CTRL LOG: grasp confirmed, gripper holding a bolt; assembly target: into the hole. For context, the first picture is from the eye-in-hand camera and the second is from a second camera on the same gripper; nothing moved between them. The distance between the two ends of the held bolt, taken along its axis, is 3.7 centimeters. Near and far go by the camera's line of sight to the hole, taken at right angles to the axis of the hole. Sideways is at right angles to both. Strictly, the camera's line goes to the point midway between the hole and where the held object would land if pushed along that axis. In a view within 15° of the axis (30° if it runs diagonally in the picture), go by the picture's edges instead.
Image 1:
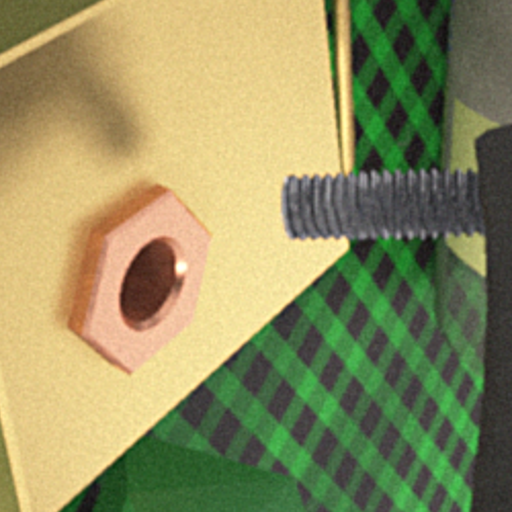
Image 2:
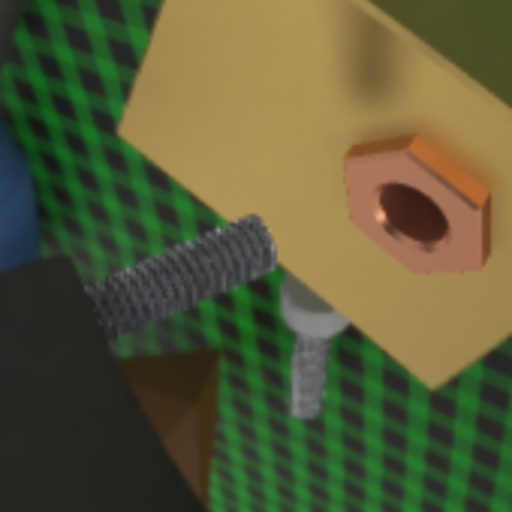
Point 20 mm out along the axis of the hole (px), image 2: [295, 382]
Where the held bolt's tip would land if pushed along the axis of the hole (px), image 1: [217, 179]
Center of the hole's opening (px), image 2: [410, 217]
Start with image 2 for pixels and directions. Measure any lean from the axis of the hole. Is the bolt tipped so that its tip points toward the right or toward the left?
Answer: Its tip points toward the right.
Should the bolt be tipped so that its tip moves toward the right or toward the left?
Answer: Its tip should move toward the left.
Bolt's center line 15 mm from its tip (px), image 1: [456, 202]
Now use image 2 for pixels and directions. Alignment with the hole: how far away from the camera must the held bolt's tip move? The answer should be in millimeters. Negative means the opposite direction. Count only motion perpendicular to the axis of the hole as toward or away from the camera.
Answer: -5.0
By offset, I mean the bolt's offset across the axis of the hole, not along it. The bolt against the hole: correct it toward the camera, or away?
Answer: toward the camera
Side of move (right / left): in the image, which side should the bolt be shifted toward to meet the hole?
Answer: Right
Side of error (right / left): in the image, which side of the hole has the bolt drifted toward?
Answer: Left
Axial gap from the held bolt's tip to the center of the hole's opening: 8.6 mm
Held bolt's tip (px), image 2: [263, 241]
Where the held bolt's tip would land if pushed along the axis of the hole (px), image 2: [310, 178]
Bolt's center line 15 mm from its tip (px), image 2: [120, 303]
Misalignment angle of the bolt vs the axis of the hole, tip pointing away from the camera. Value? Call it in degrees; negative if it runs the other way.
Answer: -5
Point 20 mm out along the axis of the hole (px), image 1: [332, 373]
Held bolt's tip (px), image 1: [288, 207]
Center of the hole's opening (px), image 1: [153, 283]
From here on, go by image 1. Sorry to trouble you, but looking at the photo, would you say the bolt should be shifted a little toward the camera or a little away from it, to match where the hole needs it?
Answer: toward
